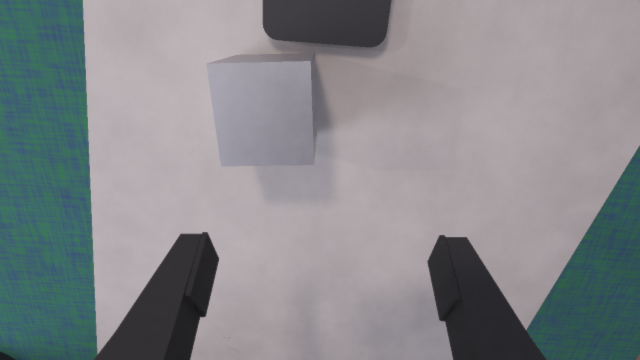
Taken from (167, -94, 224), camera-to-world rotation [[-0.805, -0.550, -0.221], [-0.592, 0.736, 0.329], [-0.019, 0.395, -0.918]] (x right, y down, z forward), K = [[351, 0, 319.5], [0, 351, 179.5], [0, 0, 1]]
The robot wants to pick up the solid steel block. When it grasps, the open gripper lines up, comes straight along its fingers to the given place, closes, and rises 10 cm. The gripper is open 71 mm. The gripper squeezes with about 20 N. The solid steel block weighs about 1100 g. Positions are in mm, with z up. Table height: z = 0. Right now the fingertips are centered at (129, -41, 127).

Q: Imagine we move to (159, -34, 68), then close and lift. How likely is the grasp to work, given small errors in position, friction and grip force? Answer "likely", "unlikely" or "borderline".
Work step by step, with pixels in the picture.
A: Open fingertips: (188, 151) and (339, 152)
Their height above the table: 68 mm
Way in: clear.
Between the pads: nothing. They close 7 mm short of it.
Answer: unlikely
